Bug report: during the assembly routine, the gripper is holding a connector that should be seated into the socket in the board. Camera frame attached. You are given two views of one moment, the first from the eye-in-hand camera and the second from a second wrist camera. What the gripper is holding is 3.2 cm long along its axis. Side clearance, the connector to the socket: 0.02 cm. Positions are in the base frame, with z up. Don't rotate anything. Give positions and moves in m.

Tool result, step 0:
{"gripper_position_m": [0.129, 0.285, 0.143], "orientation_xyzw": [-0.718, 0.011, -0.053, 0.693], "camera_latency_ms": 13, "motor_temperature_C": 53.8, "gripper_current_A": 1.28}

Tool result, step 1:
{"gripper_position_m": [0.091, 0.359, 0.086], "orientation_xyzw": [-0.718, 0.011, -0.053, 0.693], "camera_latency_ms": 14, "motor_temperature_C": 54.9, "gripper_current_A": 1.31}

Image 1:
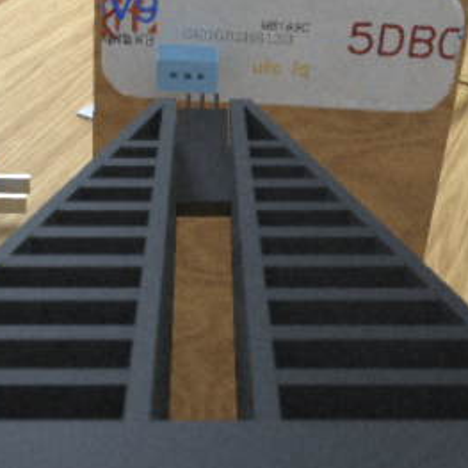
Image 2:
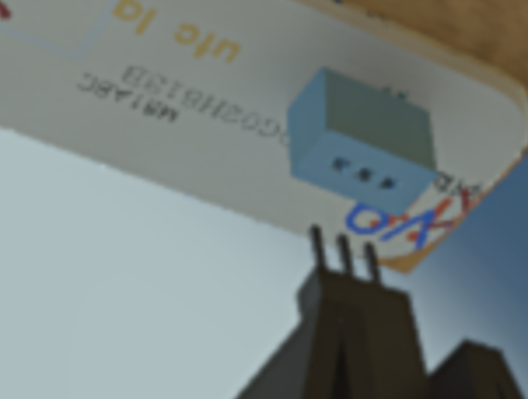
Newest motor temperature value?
54.9 C
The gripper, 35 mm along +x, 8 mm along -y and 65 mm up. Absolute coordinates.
[0.126, 0.351, 0.151]
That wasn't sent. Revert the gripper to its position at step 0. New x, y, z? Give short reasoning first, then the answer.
Now at [0.091, 0.359, 0.086]
Move by [0.038, -0.074, 0.057]
x: 0.091 + 0.038 = 0.129
y: 0.359 - 0.074 = 0.285
z: 0.086 + 0.057 = 0.143
Answer: [0.129, 0.285, 0.143]
